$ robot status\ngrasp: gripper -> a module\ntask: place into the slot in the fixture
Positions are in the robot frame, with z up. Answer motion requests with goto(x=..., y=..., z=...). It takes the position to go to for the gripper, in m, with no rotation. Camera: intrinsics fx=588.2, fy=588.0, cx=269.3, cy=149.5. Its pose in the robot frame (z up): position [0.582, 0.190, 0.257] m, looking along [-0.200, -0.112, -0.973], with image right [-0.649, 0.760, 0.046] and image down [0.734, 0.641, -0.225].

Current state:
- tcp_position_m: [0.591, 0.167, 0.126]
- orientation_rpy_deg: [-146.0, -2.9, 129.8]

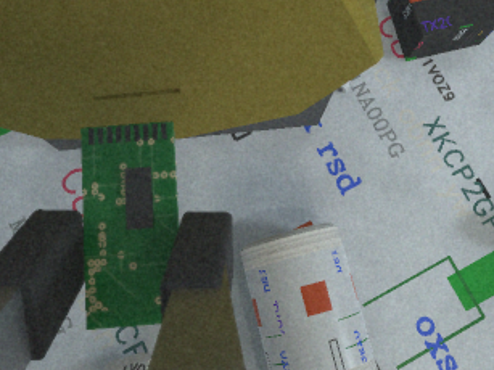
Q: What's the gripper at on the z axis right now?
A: 0.126

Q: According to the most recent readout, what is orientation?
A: [-146.0, -2.9, 129.8]

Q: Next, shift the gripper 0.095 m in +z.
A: goto(x=0.591, y=0.167, z=0.221)
